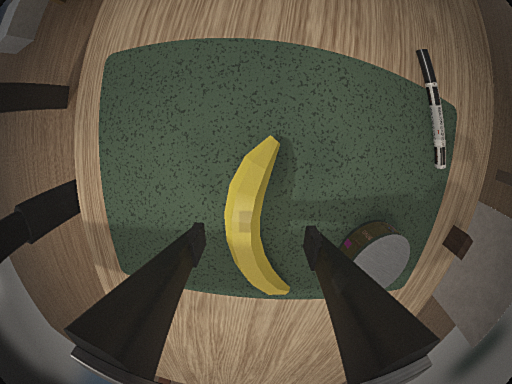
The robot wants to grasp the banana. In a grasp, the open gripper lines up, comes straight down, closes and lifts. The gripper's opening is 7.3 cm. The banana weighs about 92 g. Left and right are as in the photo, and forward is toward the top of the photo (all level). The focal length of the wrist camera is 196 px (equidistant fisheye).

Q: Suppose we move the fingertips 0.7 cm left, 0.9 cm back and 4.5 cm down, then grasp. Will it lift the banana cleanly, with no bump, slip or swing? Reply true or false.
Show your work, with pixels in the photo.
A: Open fingertips: (210, 218) and (286, 221)
Their height above the table: 0.6 cm
Way in: clear.
The fingers overlap it by 2.2 cm from their tips.
Width at the pads: 3.2 cm
Once gripped, the pads press on it head-on.
Weight: about 92 g
Center of mass: (253, 237), 1.8 cm horizontally from the middle of where it's gripped
The pads can hold that.
Answer: true

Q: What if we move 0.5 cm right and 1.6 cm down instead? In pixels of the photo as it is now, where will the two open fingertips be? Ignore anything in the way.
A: (215, 224) and (305, 226)

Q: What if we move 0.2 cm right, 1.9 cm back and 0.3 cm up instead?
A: (210, 256) and (305, 258)

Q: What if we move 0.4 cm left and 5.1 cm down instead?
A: (214, 207) and (289, 210)

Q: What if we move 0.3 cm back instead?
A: (205, 237) and (303, 239)
